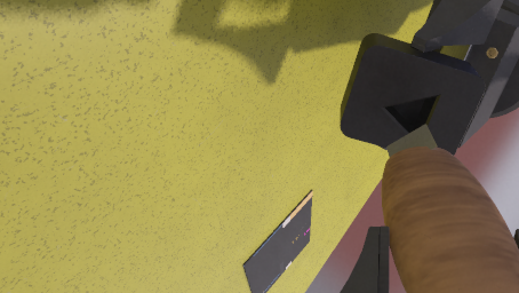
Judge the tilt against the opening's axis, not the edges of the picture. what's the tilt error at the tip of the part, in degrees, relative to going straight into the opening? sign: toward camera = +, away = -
+2°
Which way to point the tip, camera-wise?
Away from the camera.
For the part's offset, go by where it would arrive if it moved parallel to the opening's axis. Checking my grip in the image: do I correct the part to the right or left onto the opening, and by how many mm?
Right, 3.1 mm
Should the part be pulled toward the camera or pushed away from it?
pulled
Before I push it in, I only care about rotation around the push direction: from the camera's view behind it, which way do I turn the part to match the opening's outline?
Clockwise
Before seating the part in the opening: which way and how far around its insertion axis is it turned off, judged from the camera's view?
counterclockwise 20°
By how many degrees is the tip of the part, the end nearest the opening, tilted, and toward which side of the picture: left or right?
3° to the left
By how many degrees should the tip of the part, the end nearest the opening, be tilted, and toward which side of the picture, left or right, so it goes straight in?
3° to the right
